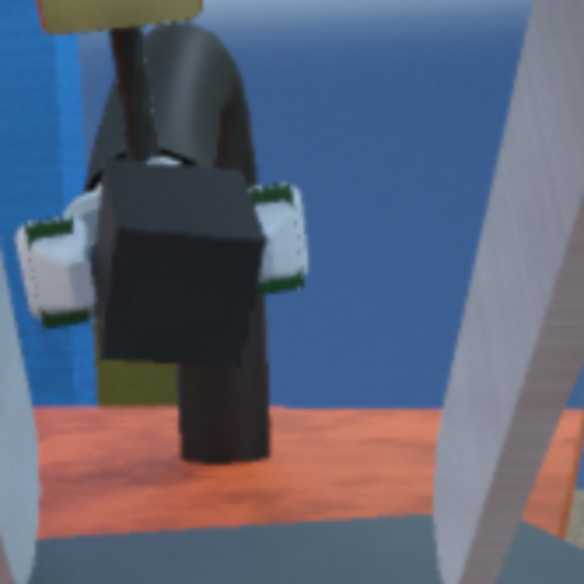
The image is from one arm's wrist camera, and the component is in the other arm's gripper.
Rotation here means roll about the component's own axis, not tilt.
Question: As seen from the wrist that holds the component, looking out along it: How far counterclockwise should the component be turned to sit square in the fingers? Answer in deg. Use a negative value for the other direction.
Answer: -15

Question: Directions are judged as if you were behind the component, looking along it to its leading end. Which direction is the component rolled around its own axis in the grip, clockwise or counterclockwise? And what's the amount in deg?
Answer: counterclockwise, 15°
